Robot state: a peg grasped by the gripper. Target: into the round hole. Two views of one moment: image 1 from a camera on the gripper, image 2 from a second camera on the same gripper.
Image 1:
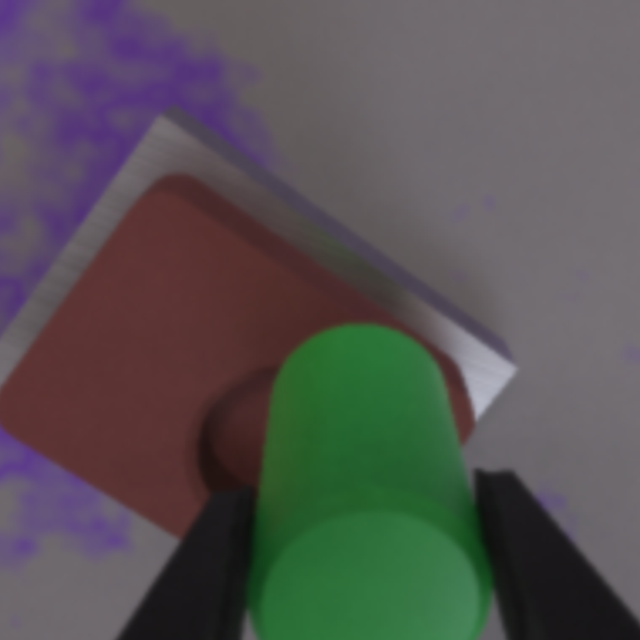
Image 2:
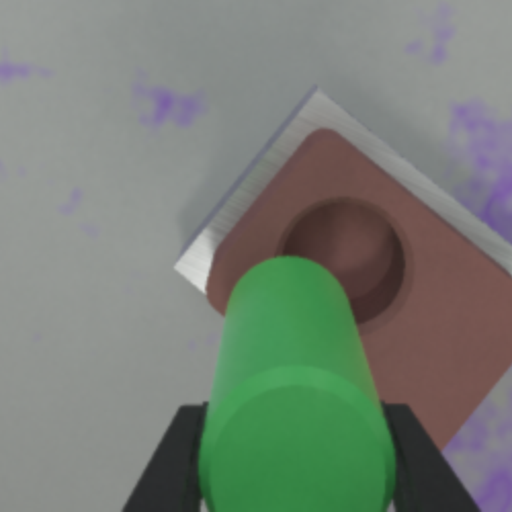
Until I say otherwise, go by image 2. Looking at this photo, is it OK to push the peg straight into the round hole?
Not yet. Swing the peg's rear end 3° away from the camera, pivoting on its tip. Move the peg 16.3 mm right and 9.2 mm toward the camera. Then push it straight in.
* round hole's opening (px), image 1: (283, 458)
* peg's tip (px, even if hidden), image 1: (359, 401)
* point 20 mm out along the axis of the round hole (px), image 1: (277, 512)
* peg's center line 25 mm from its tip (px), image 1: (363, 472)
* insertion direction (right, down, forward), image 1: [-0.08, -0.24, 0.97]
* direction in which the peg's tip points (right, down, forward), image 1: [-0.08, -0.29, 0.95]
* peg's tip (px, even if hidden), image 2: (288, 317)
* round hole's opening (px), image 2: (344, 267)
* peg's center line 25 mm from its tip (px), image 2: (291, 368)
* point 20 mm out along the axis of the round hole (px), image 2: (354, 302)
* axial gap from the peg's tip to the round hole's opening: 2.7 mm
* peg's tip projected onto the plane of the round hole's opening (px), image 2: (288, 312)
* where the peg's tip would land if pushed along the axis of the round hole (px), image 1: (358, 395)
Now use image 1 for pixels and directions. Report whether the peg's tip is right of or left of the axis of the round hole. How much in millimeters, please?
right, 13.6 mm
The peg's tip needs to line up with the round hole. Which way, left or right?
left
